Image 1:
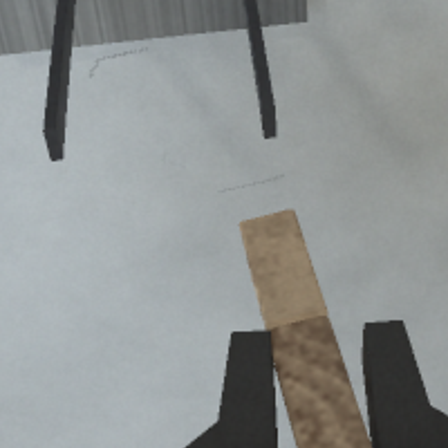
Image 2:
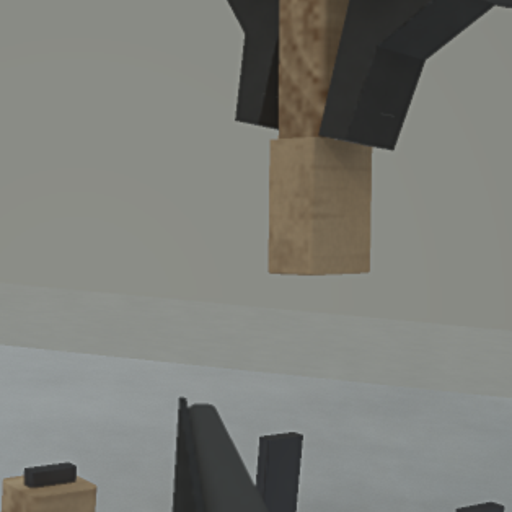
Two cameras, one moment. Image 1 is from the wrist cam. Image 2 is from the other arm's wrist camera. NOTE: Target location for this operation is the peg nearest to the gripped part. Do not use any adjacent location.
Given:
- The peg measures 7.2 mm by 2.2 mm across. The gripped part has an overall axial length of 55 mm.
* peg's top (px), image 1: [269, 122]
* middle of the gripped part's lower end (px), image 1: [271, 243]
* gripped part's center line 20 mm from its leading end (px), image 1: [303, 348]
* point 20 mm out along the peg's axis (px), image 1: [283, 208]
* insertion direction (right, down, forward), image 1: [-0.08, -0.59, 0.80]
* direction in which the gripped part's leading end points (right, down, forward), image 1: [-0.19, -0.58, 0.79]
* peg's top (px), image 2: [281, 436]
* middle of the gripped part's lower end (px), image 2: [319, 273]
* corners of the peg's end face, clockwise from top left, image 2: [258, 436], [294, 431], [304, 435], [268, 440]
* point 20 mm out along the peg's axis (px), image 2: [293, 302]
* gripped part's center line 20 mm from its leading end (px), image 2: [321, 133]
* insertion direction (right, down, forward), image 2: [-0.06, 0.98, 0.17]
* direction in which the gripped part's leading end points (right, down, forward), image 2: [0.00, 1.00, 0.08]
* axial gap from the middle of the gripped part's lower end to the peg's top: 25 mm
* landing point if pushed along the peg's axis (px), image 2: [304, 438]
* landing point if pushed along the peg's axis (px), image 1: [256, 134]
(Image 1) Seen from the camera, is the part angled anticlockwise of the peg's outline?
Yes
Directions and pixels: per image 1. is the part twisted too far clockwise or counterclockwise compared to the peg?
counterclockwise
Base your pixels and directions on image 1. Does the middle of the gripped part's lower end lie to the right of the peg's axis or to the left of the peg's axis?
left
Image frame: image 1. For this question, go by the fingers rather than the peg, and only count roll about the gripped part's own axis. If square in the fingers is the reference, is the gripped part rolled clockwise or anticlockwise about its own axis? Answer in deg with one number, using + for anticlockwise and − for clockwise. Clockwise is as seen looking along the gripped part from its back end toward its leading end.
5
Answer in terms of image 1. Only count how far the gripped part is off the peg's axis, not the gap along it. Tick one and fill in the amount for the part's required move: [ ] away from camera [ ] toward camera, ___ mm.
Toward camera, 2 mm
